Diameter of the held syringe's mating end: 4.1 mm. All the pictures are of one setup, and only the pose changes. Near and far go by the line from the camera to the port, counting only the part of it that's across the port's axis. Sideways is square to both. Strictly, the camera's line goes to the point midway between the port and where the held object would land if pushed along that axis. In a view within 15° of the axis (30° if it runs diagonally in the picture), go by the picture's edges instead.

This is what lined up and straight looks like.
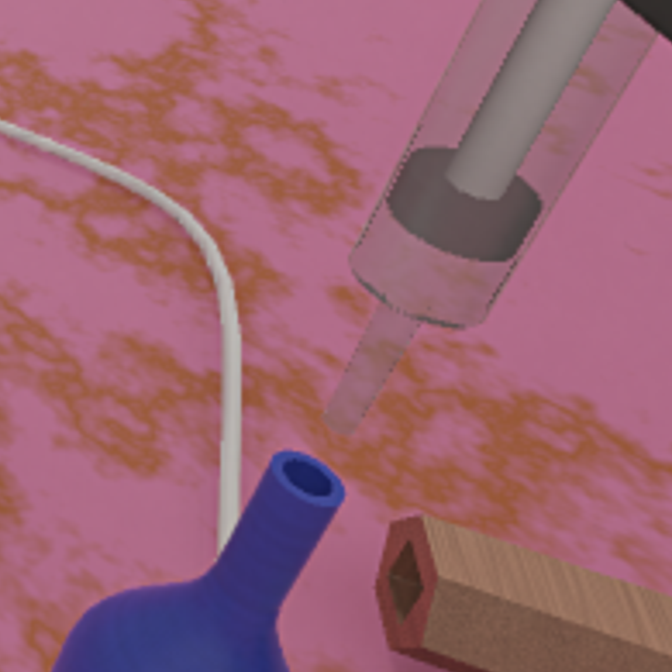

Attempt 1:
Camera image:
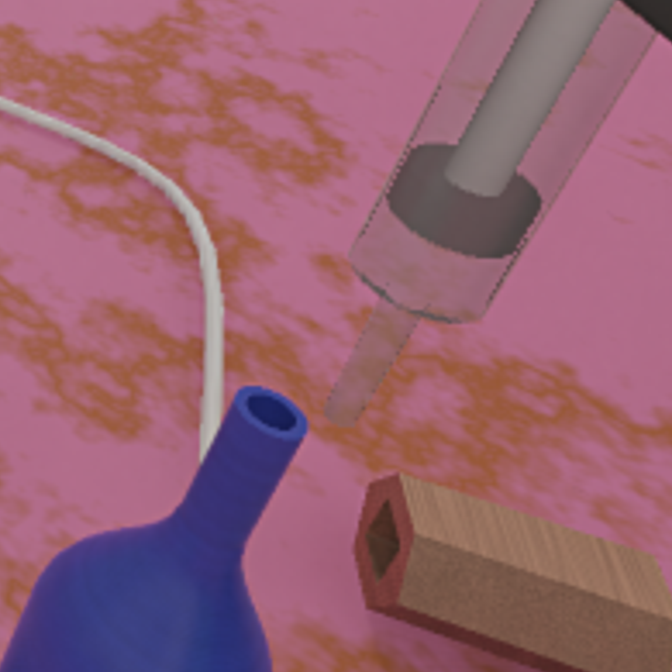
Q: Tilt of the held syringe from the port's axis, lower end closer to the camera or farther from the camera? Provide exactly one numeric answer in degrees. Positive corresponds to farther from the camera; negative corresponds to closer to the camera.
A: 1
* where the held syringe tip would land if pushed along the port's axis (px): [331, 429]
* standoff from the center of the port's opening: 2.6 mm

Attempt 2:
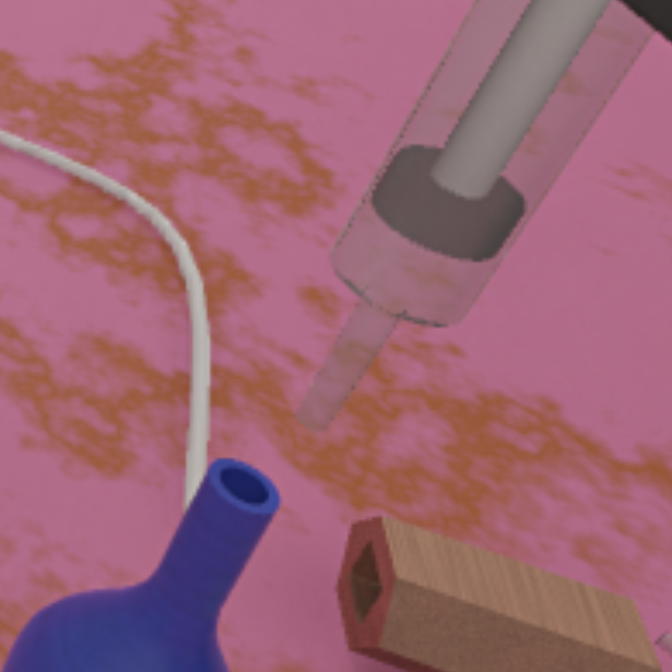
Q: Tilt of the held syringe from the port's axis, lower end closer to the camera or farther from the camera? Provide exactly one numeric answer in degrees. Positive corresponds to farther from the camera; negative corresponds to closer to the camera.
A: -2
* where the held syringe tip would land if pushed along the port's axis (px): [275, 485]
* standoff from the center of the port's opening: 12.5 mm

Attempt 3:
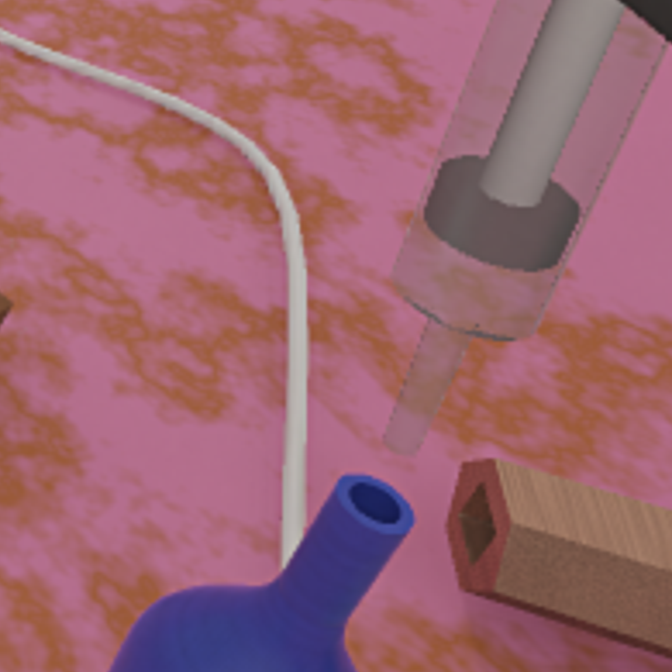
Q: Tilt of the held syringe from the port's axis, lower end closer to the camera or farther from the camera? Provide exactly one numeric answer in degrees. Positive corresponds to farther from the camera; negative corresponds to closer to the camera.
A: -4
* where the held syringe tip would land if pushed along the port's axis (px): [368, 493]
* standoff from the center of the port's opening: 10.4 mm
